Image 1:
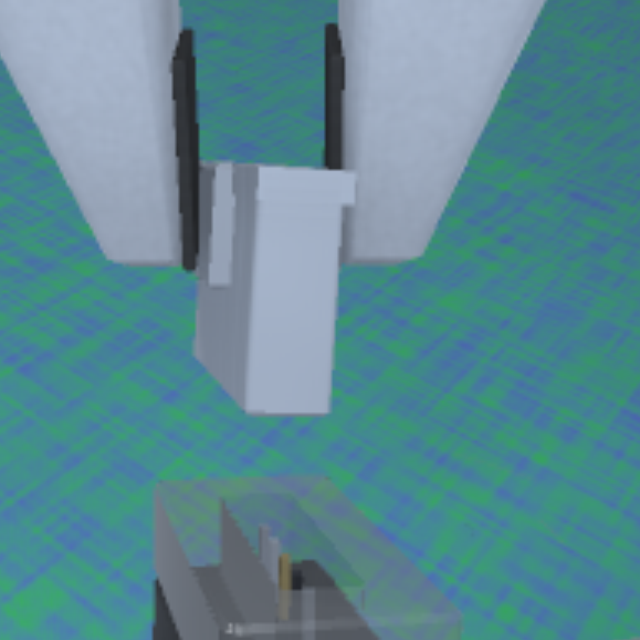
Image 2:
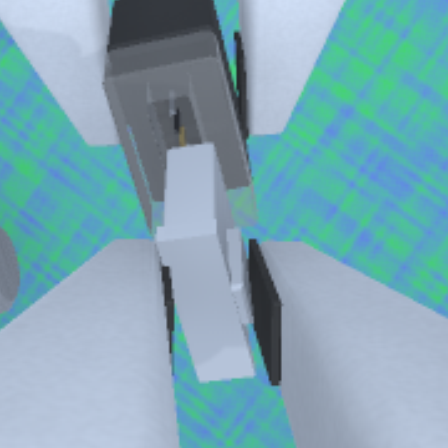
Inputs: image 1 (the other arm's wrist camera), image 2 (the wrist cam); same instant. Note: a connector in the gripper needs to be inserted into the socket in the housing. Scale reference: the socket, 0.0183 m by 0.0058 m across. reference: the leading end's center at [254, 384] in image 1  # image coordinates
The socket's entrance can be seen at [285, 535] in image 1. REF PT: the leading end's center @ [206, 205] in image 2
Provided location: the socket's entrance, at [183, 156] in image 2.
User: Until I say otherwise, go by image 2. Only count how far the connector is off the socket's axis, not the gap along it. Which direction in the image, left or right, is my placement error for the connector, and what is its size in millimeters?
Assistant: Right, 2.6 mm
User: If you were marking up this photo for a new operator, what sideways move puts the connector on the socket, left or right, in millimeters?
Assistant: Left, 2.6 mm
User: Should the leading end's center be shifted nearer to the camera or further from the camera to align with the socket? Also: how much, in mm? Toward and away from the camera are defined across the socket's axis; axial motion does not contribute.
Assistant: 1.6 mm further
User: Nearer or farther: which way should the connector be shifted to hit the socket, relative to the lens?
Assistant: Farther
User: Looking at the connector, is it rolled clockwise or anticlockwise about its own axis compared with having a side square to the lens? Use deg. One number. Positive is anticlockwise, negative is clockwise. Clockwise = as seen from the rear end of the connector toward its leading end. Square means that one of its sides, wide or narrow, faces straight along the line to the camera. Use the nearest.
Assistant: +12
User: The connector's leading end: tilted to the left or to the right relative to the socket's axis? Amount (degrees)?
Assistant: 2° right
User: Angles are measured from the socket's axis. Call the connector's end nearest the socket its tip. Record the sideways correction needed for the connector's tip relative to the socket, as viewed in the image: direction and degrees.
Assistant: Left, 2°
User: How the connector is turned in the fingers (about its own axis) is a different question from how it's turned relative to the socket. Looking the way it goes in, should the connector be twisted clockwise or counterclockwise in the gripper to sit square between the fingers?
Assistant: It should be twisted clockwise in the gripper.
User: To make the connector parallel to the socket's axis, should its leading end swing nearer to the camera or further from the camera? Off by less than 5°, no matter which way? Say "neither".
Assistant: neither
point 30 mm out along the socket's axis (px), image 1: [294, 115]
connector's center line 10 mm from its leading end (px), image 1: [262, 241]
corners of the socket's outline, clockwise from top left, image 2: [145, 103], [189, 94], [219, 206], [177, 213]
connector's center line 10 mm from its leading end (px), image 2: [207, 271]
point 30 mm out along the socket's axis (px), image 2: [190, 352]
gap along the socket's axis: 11.3 mm
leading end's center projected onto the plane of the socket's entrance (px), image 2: [202, 145]
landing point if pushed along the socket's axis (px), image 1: [250, 543]
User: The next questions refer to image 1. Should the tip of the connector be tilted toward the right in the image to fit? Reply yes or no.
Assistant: yes
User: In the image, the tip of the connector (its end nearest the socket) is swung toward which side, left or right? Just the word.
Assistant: left
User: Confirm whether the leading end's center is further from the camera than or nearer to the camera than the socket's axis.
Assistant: nearer
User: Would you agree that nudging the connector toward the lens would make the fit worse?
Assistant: Yes
